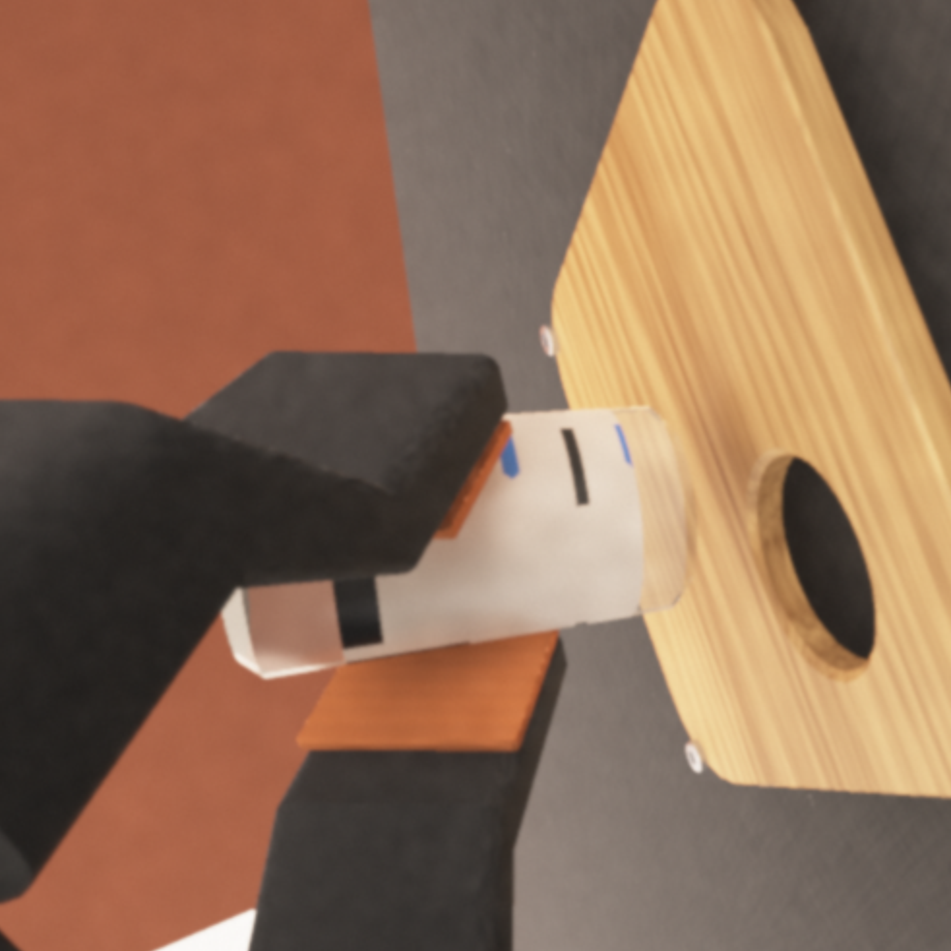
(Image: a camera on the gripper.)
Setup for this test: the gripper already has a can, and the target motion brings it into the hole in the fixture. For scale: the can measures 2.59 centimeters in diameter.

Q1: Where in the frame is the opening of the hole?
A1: (805, 566)
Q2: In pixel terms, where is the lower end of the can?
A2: (670, 506)
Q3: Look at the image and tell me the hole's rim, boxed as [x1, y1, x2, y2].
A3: [750, 456, 871, 674]
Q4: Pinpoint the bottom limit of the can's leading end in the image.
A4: (682, 591)
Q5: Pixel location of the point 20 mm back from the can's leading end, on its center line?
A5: (505, 525)
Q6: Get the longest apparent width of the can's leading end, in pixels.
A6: 171 px
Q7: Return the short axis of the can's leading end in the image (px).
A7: 48 px
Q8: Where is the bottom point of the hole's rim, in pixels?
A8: (840, 674)
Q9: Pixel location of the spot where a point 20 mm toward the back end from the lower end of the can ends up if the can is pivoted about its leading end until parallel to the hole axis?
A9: (512, 553)
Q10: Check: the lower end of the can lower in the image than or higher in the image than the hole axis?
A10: Higher
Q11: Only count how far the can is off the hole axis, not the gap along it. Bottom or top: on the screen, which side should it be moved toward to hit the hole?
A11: bottom
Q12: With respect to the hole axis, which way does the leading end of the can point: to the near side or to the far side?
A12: Near side
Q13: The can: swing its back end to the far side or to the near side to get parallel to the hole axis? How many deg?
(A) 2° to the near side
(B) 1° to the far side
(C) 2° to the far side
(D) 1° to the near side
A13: A
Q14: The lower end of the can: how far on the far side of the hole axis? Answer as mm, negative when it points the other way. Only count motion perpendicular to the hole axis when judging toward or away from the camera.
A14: 13.2
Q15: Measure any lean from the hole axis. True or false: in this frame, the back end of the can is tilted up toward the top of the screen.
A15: True
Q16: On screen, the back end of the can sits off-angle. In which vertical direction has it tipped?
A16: Up
